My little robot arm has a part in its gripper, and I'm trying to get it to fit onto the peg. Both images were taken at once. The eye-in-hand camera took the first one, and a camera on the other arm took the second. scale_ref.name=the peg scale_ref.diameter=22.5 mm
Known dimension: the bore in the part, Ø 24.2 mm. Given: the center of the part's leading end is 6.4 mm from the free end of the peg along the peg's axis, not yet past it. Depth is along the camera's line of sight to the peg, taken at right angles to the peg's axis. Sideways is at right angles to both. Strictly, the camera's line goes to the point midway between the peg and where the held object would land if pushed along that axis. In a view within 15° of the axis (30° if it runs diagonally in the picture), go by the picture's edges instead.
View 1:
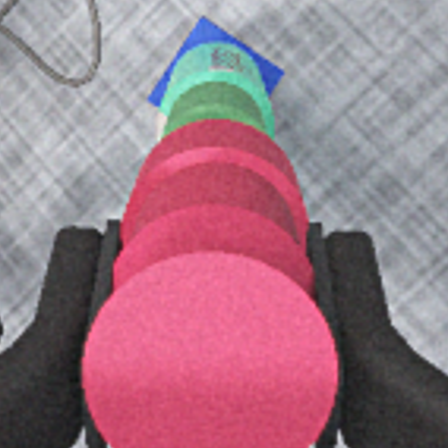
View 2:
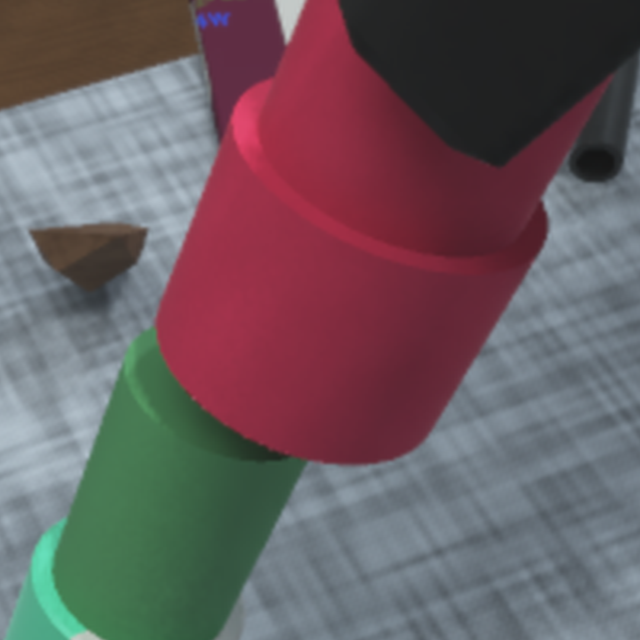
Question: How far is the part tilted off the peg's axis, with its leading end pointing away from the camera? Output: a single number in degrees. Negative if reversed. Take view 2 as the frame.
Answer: 1
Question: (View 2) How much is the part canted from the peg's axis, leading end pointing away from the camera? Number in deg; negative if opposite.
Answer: 1
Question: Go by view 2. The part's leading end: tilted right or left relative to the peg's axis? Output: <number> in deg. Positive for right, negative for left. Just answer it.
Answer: -1
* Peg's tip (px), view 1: (214, 161)
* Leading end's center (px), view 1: (217, 198)
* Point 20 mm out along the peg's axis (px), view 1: (214, 188)
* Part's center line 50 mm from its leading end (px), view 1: (212, 307)
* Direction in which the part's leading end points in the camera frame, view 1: [0.01, -0.11, 0.99]
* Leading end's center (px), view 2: (297, 361)
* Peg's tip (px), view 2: (225, 387)
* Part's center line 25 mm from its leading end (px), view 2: (400, 150)
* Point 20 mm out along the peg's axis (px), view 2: (294, 229)
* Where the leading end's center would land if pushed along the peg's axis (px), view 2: (275, 408)
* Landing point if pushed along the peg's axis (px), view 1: (217, 189)
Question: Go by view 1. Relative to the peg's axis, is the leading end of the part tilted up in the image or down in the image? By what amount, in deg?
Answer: Up, 1°
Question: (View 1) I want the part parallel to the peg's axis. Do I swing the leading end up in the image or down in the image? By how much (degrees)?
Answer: Down, 1°
